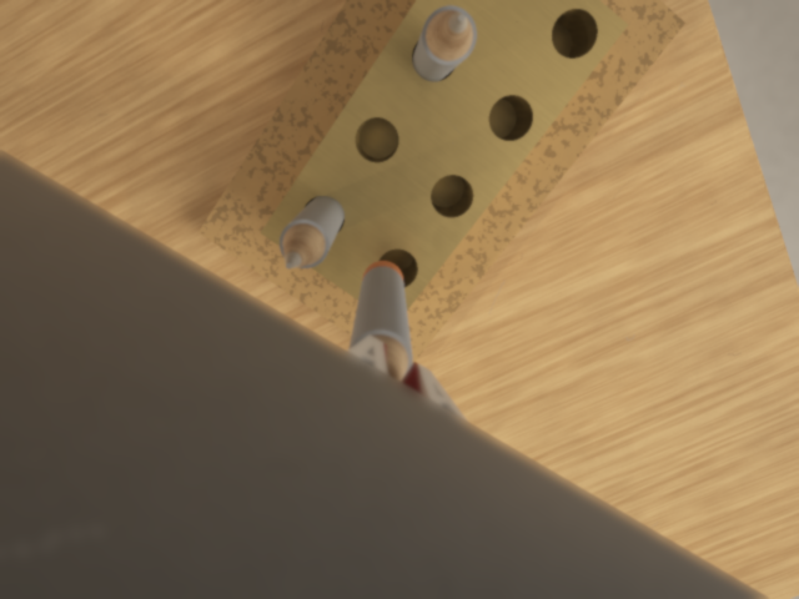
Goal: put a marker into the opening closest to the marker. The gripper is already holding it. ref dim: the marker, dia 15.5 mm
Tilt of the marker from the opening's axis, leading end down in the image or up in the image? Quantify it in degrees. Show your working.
Leading end at [382, 280]
50 mm back along its center line: [381, 316]
If it were straight, that would be at [381, 323]
The difference has a component of 6.5 px up in the image
At about 3.17 px/mm, that's 6.5 / 3.17 = 2.1 mm
Its rear end leans asin(2.1 / 50) = 2° that way, so its leading end points down in the image
So: 2° down
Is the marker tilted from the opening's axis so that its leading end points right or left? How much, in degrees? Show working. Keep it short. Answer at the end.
Leading end at [382, 280]
50 mm back along its center line: [381, 316]
If it were straight, that would be at [381, 323]
The difference has a component of 0.6 px right
At about 3.35 px/mm, that's 0.6 / 3.35 = 0.2 mm
Its rear end leans asin(0.2 / 50) = 0° that way
So: 0°
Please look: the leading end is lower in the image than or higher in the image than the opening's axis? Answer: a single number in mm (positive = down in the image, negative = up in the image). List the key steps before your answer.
Leading end at [382, 280], opening at [397, 269]
Gap along the axis ≈ 20.5 mm
Pushed straight in, it lands at [383, 267]
Its miss has a component of 1.7 px up in the image
Scale that way ≈ 2.34 px/mm
Offset = 1.7 / 2.34 = 0.7 mm
So: -0.7
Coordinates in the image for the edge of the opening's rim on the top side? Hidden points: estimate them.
[397, 249]
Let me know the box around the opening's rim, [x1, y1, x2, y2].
[376, 249, 418, 289]
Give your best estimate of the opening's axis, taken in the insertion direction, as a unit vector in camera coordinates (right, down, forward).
[0.00, -0.28, 0.96]
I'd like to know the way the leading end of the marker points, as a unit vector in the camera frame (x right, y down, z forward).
[0.00, -0.25, 0.97]
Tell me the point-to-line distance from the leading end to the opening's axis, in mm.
5.9
